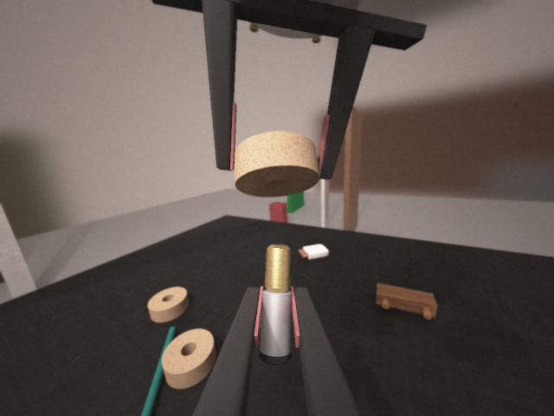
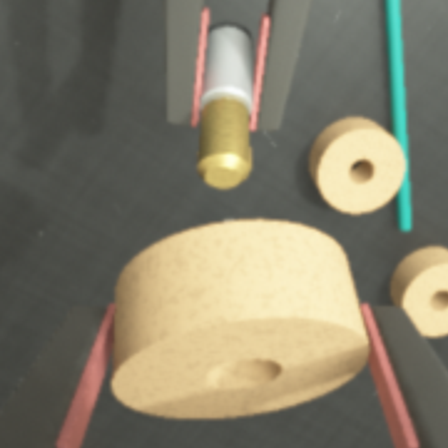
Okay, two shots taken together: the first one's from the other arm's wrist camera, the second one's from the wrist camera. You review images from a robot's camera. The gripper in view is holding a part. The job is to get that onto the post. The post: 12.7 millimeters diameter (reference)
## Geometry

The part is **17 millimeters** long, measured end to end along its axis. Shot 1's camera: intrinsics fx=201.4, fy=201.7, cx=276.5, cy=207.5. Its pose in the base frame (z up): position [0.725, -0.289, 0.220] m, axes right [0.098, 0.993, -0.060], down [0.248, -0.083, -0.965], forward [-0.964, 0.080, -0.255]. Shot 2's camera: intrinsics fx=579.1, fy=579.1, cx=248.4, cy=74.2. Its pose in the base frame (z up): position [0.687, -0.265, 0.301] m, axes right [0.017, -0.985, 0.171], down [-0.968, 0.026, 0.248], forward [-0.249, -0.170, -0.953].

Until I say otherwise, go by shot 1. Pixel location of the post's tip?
(278, 245)

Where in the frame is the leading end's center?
(277, 184)

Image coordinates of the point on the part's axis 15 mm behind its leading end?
(275, 158)

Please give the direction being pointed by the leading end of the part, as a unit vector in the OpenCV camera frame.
[0.08, 0.97, -0.24]

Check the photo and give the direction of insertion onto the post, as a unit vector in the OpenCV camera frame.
[-0.04, 0.96, -0.26]

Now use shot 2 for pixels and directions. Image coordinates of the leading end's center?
(233, 283)

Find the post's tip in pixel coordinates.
(223, 177)

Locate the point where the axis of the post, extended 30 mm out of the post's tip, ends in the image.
(219, 299)

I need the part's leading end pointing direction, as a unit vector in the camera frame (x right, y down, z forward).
[-0.12, -0.69, 0.72]

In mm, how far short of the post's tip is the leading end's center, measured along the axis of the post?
30.7 mm

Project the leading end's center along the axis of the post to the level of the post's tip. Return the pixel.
(235, 155)

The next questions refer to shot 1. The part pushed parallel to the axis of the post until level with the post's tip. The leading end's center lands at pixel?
(275, 243)

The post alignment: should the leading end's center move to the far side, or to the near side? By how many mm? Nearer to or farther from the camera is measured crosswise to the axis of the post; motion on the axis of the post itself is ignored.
Far side, 8.6 mm

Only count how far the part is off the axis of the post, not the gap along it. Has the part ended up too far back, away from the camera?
No

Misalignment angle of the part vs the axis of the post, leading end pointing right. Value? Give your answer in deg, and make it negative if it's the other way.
7

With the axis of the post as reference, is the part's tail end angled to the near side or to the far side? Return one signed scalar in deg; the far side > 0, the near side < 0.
-1

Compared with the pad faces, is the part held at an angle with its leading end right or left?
Right
